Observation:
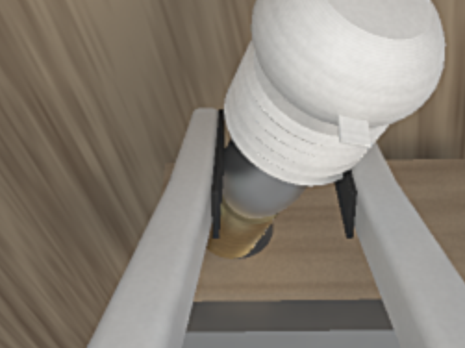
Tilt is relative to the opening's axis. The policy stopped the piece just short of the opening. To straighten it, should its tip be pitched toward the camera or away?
Its tip should be pitched toward the camera.
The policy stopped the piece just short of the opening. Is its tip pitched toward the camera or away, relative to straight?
Its tip is pitched away from the camera.
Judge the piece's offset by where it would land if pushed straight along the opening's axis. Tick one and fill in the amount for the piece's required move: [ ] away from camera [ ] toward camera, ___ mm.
Away from camera, 2.3 mm
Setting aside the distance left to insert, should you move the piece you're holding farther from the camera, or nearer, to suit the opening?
Farther
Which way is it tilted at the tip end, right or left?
left
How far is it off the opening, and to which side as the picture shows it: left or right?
2.7 mm to the left
